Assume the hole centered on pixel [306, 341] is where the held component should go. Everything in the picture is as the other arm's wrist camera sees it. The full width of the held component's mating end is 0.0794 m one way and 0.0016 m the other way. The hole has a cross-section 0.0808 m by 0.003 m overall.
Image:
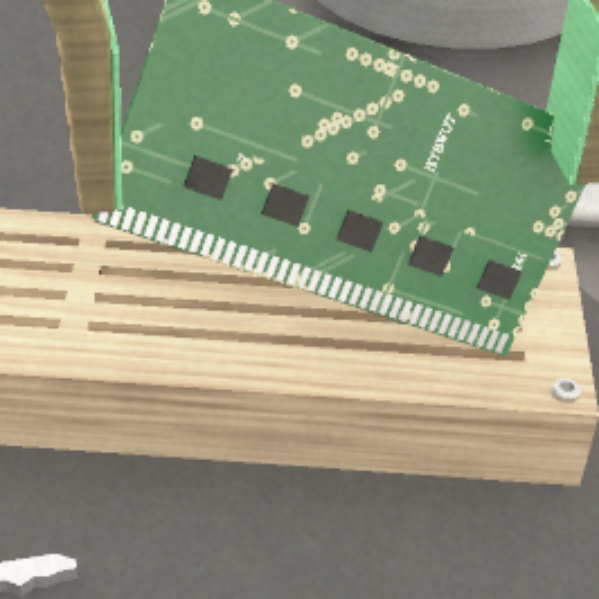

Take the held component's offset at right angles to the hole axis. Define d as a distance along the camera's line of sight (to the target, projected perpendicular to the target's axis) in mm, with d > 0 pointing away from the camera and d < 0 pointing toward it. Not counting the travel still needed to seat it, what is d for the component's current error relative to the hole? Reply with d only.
-9.2

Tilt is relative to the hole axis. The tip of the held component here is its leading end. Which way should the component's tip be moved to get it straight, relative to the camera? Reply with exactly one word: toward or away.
away

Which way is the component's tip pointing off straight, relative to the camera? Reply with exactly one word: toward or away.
toward

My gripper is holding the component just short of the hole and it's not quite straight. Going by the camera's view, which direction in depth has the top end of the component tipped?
Away from the camera

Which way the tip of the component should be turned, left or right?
It should be turned to the right.

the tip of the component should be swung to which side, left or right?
right

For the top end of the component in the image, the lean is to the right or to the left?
right
